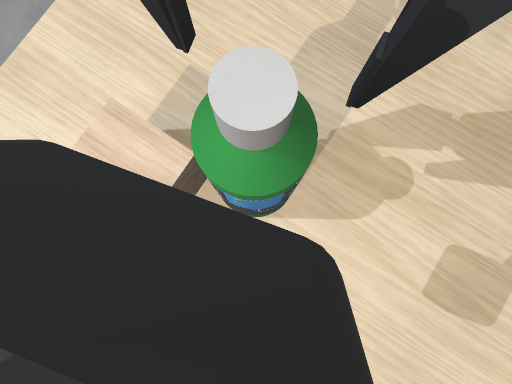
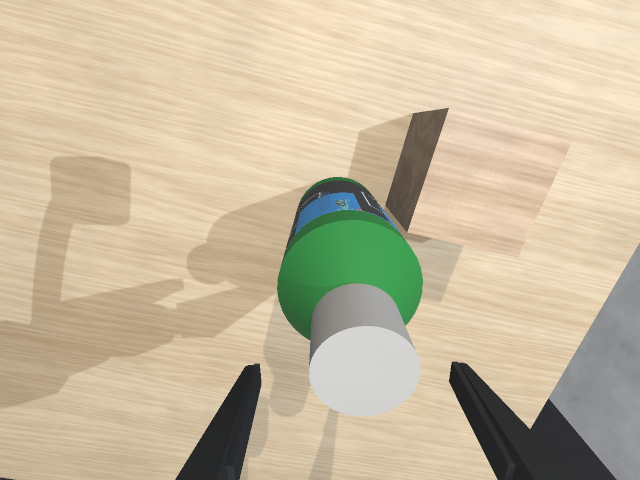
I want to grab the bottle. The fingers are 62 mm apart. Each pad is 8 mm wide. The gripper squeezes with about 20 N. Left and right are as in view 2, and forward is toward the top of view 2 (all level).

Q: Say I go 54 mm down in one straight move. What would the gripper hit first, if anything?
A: Nothing
